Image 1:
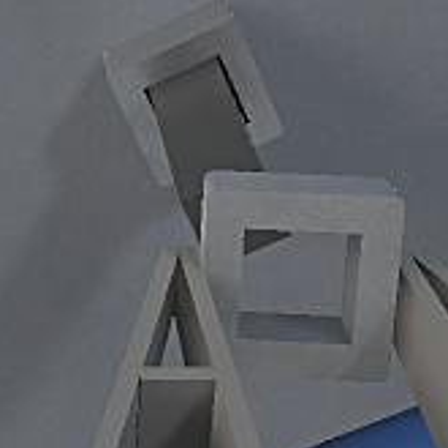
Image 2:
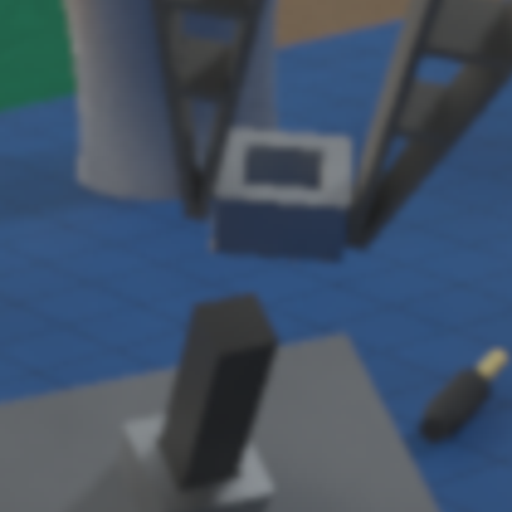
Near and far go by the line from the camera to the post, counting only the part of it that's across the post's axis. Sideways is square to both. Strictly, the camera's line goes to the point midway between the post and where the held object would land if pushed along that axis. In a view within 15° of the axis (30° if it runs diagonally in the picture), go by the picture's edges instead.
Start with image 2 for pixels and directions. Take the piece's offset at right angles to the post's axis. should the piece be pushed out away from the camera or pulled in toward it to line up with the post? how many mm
pulled in toward the camera, 4.3 mm
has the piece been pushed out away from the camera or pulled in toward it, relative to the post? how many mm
pushed out away from the camera, 4.3 mm
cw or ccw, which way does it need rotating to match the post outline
ccw
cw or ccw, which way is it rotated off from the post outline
cw
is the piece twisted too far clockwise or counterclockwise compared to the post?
clockwise
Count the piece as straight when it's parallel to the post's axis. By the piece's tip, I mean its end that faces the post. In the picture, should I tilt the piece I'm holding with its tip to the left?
Yes
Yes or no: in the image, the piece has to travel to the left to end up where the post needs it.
Yes
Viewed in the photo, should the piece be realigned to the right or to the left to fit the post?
Left
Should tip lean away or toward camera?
away
